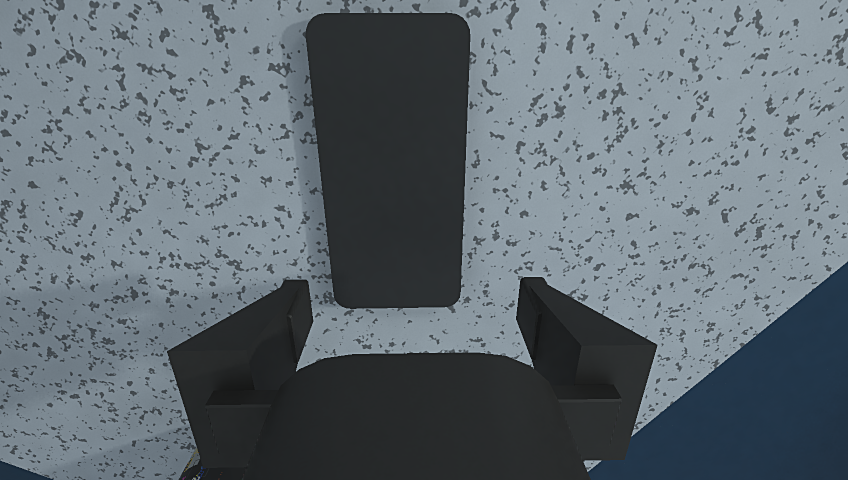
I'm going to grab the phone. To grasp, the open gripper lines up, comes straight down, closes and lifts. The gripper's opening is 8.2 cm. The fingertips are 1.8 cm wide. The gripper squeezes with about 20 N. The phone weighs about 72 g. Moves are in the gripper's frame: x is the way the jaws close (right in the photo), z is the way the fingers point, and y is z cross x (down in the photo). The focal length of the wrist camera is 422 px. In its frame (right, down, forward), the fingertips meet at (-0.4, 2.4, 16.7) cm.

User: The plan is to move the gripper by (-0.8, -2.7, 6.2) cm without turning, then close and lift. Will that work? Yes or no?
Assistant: Yes
